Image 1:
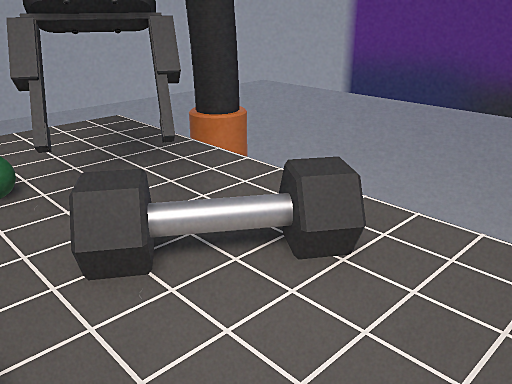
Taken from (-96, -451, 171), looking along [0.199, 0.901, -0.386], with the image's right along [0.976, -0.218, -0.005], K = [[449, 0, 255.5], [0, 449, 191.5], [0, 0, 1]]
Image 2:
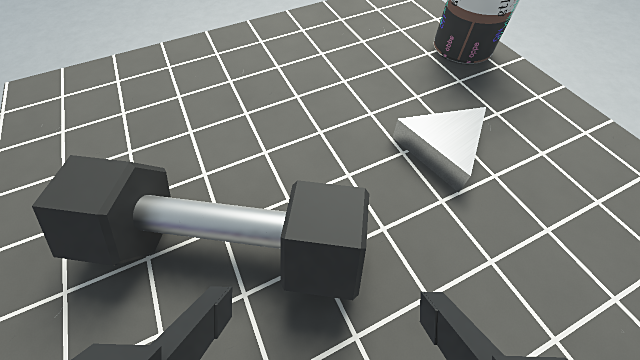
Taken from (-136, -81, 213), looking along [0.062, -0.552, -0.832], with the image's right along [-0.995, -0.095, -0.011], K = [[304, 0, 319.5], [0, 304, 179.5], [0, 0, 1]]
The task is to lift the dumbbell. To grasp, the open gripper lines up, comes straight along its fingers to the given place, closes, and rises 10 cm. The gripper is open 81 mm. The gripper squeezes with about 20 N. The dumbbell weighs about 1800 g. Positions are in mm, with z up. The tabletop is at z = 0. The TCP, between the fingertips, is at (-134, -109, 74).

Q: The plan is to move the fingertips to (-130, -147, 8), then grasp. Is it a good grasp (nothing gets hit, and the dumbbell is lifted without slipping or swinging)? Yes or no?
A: No
